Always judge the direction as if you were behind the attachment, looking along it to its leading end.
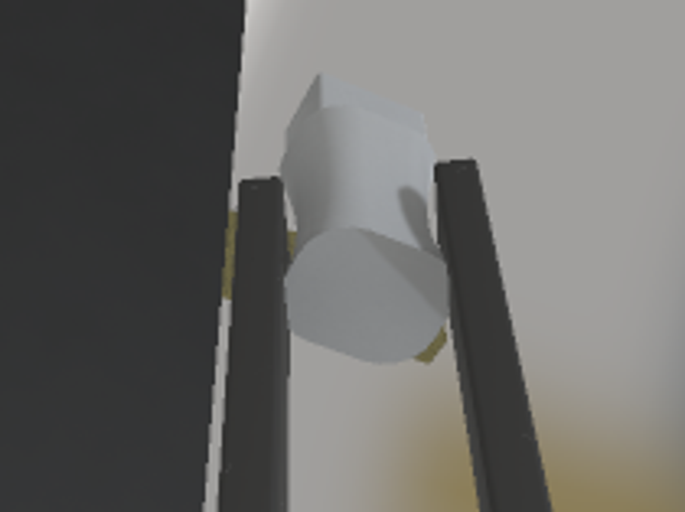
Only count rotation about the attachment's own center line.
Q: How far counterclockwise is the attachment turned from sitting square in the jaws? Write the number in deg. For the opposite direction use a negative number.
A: -30
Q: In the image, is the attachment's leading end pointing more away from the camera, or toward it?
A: away
